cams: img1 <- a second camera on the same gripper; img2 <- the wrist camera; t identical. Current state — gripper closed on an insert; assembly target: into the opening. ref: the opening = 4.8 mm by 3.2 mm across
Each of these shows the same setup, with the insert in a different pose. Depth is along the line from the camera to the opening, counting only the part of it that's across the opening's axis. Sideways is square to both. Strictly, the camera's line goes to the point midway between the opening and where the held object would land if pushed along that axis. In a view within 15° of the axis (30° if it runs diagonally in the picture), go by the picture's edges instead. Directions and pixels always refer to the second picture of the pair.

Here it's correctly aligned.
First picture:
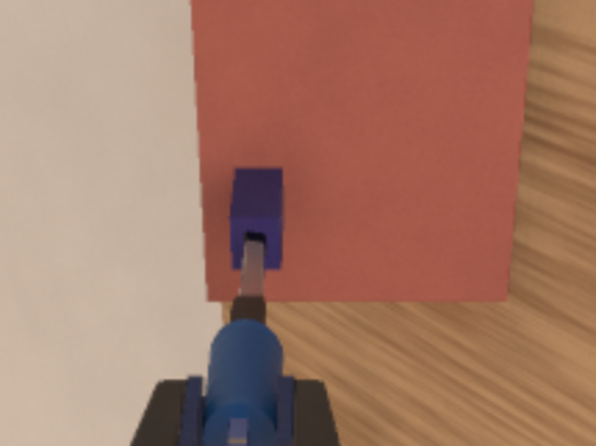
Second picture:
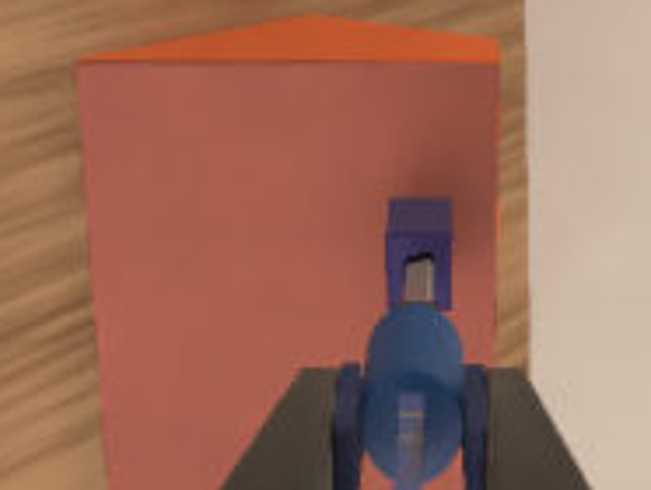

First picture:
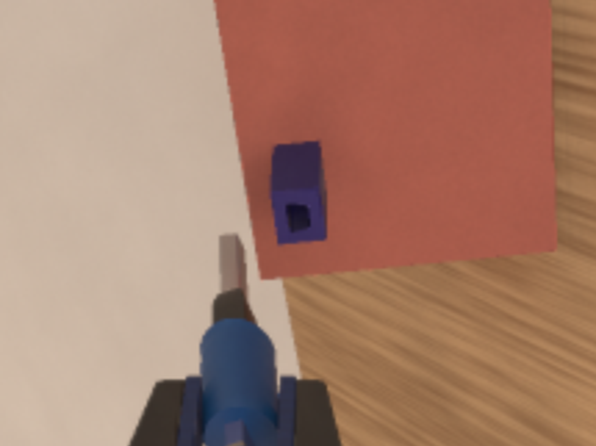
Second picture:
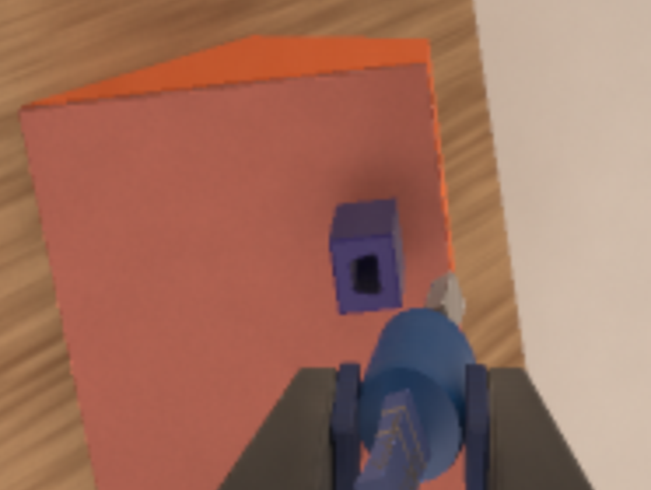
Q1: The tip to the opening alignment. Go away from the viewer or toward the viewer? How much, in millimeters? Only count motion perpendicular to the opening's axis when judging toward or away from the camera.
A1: away, 1.0 mm

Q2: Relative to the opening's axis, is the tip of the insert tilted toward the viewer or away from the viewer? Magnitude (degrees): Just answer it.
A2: away, 1.9 degrees
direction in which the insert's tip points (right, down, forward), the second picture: [0.08, -0.35, 0.93]

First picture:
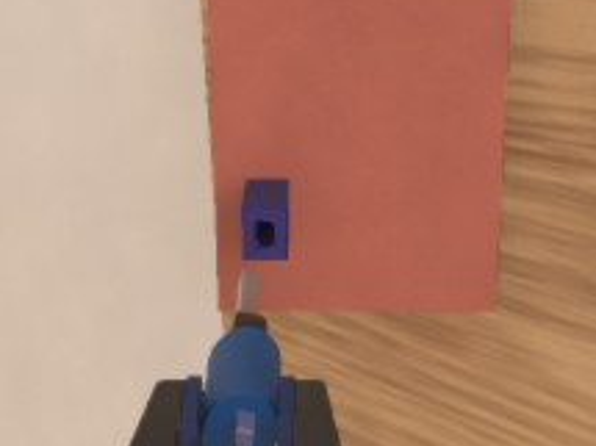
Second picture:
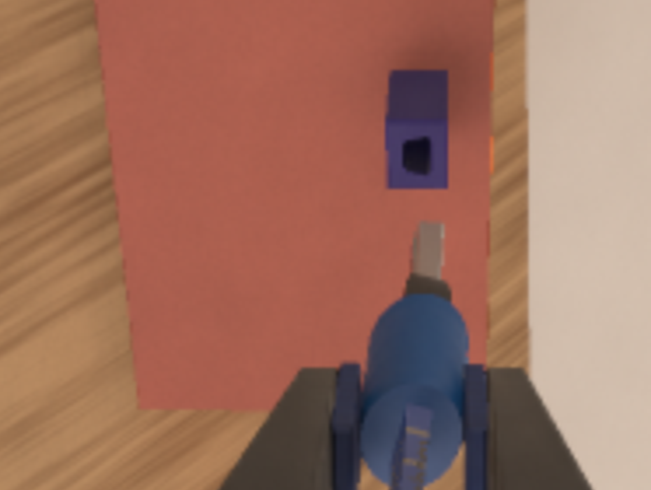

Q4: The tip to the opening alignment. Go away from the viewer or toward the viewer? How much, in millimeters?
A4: away, 0.1 mm

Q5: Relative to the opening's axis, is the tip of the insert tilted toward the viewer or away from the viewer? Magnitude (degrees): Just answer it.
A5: away, 3.2 degrees
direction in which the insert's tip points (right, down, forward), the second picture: [0.02, -0.50, 0.86]

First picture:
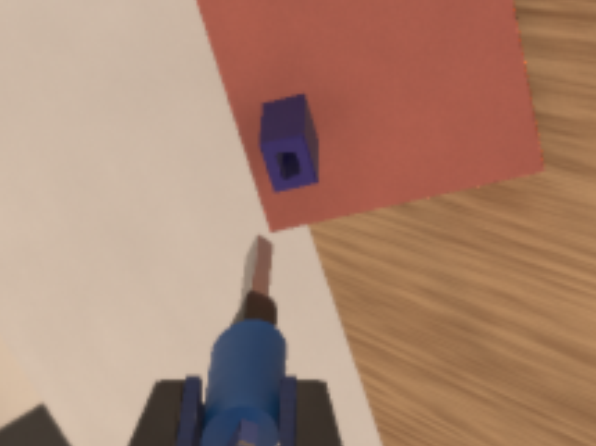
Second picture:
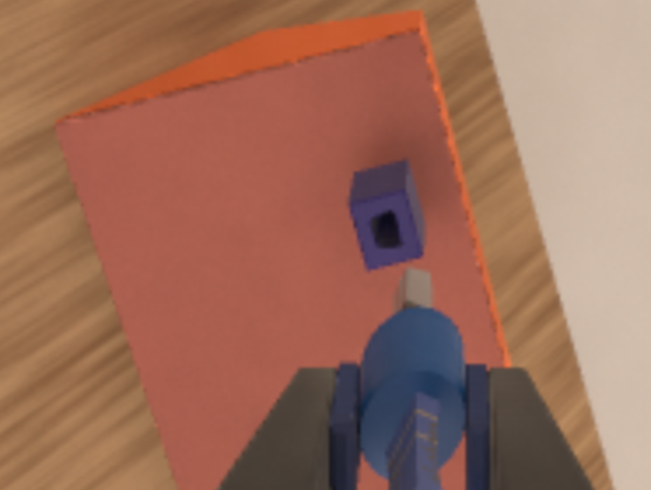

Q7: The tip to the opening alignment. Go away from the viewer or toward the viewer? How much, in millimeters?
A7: away, 1.2 mm

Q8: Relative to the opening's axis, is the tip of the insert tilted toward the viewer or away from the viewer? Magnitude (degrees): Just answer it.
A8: away, 1.2 degrees
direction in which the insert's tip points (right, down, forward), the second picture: [-0.02, -0.37, 0.93]

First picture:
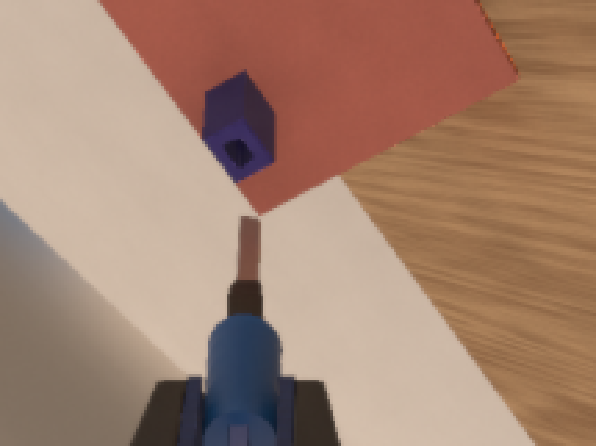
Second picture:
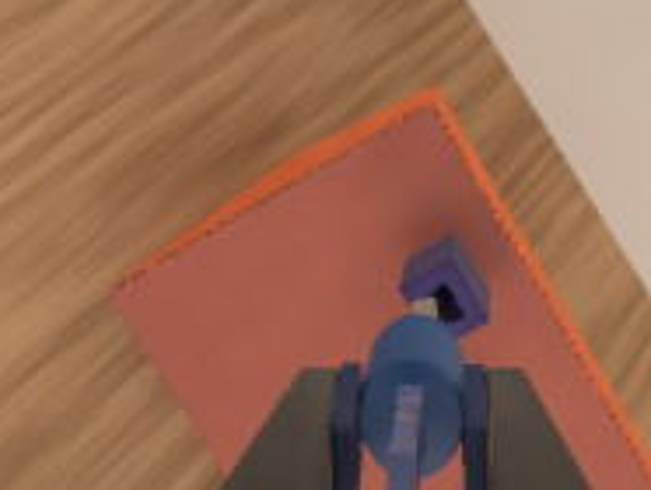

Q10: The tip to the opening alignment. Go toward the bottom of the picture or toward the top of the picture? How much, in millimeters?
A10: down, 2.9 mm

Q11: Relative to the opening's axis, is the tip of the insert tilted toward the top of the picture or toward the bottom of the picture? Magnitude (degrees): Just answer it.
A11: down, 2.9 degrees
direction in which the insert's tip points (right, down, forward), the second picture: [0.01, -0.28, 0.96]

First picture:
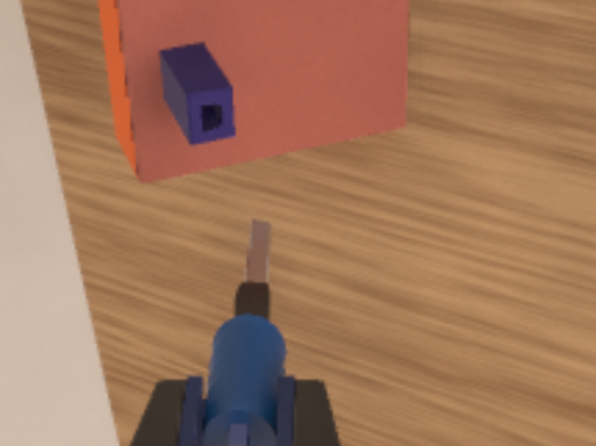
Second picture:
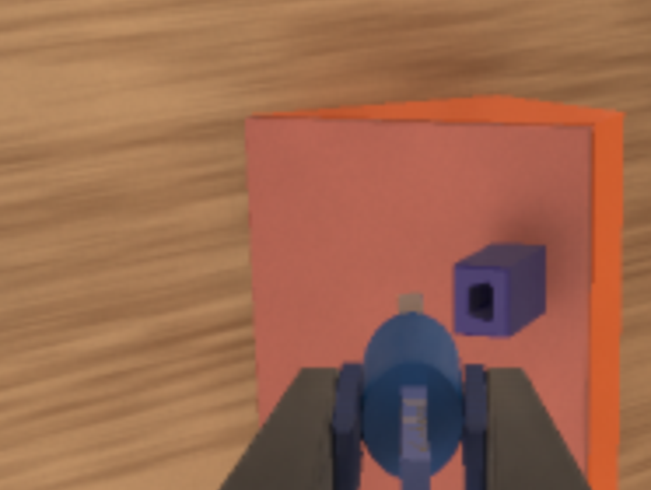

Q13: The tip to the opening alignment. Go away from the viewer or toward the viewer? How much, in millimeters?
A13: away, 3.0 mm

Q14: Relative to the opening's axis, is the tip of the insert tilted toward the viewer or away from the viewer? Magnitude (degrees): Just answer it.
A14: away, 18.7 degrees
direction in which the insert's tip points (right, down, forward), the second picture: [-0.03, -0.29, 0.96]
